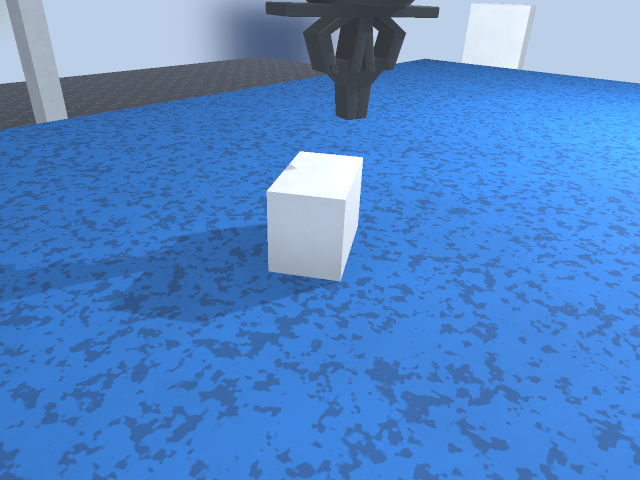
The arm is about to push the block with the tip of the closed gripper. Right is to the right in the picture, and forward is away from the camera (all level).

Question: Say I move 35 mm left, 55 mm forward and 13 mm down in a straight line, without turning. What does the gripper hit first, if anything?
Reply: Nothing
